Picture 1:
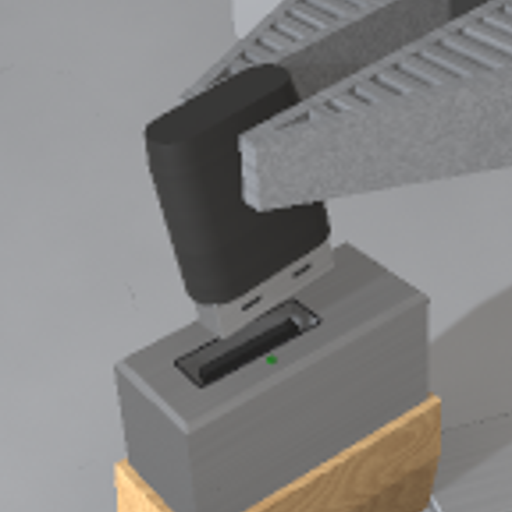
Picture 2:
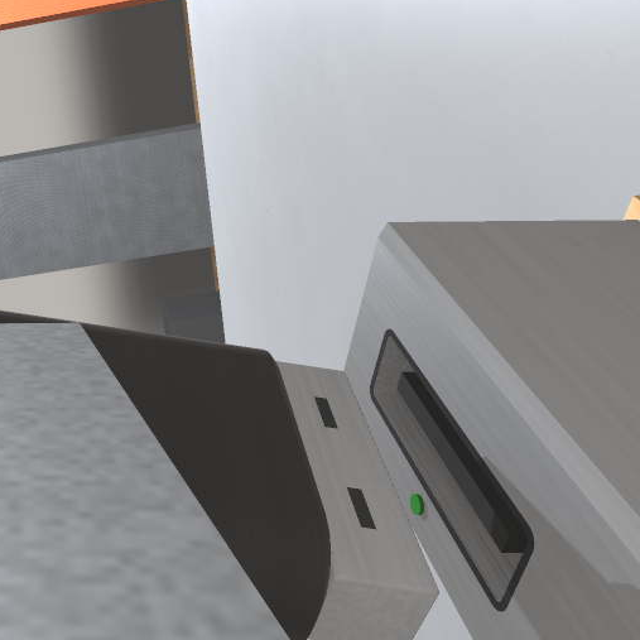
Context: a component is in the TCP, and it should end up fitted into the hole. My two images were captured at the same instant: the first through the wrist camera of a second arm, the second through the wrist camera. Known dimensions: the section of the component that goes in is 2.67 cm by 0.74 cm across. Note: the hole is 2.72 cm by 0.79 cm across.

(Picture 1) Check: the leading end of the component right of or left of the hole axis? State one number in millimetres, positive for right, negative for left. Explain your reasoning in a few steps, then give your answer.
Leading end at (268, 295), hole at (248, 341)
Gap along the axis ≈ 8.2 mm
Pushed straight in, it lands at (270, 328)
Its miss has a component of 23.1 px right
Scale that way ≈ 5.4 px/mm
Offset = 23.1 / 5.4 = 4.3 mm
Answer: 4.3

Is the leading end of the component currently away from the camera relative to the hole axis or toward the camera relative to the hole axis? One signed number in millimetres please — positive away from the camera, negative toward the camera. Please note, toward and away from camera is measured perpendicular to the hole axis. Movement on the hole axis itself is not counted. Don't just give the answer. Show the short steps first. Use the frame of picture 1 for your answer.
Picture 1: leading end at (268, 295), hole at (248, 341)
Picture 2: leading end at (371, 494), hole at (437, 452)
Let g be the gap along the axis, d the offset away from picture 1's camera, and s the offset to the right in picture 1
s ≈ 4.3 mm
In picture 1 it looks 8.2 mm out along the axis: 0.75 g + 0.66 d - 0.01 s = 8.2
In picture 2 it looks 5.5 mm out along the axis: 0.89 g - 0.44 d - 0.09 s = 5.5
Solving: g = 8.2 mm, d = 3.2 mm
Answer: 3.2

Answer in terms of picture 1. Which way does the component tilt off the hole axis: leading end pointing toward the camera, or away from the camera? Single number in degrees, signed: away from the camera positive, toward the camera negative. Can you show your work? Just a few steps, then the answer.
Leading end at (268, 295)
30 mm back along its center line: (233, 160)
If it were straight, that would be at (259, 160)
The difference has a component of 4.1 px away from the camera
At about 3.2 px/mm, that's 4.1 / 3.2 = 1.3 mm
Its tail end leans asin(1.3 / 30) = 2° that way, so its leading end points toward the camera
Answer: -2

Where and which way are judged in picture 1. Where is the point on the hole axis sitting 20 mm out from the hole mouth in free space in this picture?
(241, 257)

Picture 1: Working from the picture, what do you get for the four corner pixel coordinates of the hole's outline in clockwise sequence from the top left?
(176, 362), (292, 300), (319, 321), (201, 386)

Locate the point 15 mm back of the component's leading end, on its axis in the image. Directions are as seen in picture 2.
(200, 468)

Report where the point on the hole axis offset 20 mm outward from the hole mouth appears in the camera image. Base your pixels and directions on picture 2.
(221, 453)

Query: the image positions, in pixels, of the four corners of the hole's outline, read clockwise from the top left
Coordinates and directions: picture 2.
(389, 333), (530, 538), (499, 605), (372, 392)

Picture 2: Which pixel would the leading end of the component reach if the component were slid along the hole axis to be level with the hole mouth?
(465, 494)
